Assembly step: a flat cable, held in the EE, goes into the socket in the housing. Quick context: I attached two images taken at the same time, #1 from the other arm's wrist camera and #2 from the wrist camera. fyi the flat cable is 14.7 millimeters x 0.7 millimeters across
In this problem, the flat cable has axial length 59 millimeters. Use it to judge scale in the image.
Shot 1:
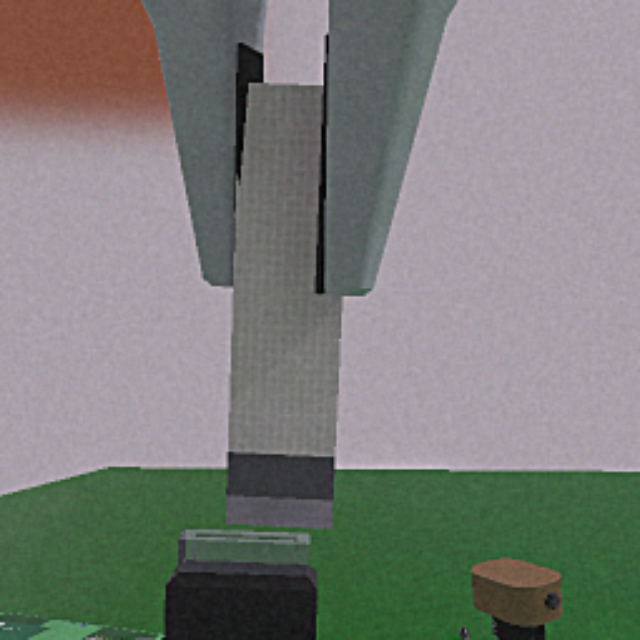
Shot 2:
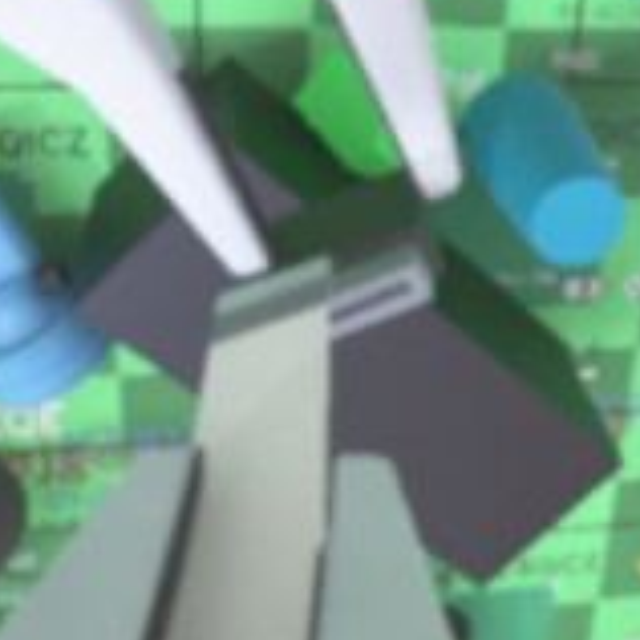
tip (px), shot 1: (278, 525)
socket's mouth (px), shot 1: (246, 536)
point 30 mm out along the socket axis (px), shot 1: (253, 342)
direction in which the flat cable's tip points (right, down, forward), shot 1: [-0.05, 0.99, 0.09]
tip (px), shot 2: (274, 278)
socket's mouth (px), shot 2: (354, 308)
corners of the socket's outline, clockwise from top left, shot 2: (297, 325), (407, 281), (412, 291), (303, 335)
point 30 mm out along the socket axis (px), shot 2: (357, 472)
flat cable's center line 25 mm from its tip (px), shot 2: (260, 413)
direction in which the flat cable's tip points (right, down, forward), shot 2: [-0.07, -0.43, 0.90]
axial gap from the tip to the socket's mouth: 5 mm
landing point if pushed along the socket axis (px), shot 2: (276, 256)
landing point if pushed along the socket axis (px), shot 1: (277, 561)
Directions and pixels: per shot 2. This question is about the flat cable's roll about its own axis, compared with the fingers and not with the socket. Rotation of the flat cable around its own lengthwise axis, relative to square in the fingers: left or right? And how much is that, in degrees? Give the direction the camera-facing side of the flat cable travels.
25° left
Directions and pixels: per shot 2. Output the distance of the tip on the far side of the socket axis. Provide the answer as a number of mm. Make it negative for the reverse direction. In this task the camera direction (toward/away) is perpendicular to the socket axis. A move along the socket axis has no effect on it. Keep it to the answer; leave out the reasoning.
-8
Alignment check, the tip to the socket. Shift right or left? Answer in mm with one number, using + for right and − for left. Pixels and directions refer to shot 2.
10
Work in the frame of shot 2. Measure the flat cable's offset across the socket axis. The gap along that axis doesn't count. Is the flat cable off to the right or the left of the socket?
It's off to the left.
